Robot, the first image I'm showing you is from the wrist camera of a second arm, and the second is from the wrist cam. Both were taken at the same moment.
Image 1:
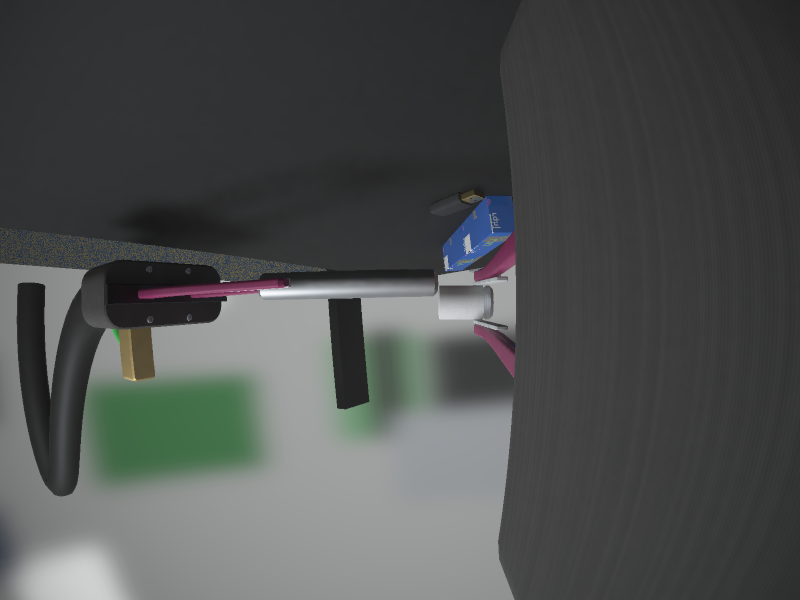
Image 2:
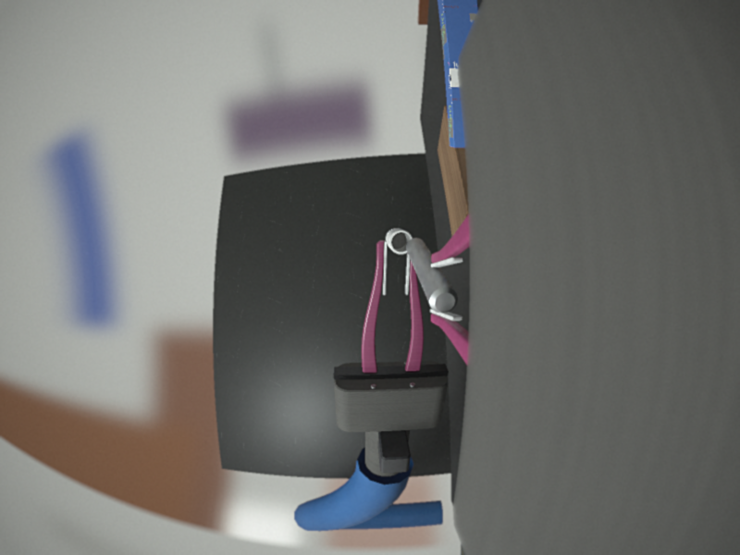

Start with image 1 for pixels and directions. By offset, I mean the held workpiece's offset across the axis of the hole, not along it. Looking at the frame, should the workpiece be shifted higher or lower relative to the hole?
Lower
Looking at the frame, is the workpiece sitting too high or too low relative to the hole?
Too high
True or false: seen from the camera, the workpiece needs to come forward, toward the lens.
False
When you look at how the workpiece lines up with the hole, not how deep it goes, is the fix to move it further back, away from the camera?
Yes
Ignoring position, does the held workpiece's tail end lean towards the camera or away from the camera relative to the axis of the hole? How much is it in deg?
towards, 11°
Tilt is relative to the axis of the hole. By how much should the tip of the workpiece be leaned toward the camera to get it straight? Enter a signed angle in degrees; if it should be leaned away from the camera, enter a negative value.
11°
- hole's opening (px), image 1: [439, 302]
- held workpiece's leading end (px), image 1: [436, 282]
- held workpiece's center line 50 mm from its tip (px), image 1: [334, 284]
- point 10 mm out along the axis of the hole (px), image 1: [419, 302]
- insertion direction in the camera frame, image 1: [0.99, 0.00, -0.15]
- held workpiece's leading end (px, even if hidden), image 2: [415, 246]
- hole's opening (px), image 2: [401, 242]
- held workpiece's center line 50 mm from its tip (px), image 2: [429, 272]
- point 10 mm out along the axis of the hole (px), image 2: [403, 243]
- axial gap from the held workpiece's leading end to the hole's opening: 1 mm
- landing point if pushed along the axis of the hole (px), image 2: [414, 246]
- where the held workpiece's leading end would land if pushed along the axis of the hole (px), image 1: [438, 282]
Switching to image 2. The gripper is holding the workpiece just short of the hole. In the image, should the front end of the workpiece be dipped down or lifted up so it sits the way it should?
down
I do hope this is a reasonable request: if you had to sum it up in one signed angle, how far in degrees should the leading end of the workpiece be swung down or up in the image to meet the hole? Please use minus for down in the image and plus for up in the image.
-11°
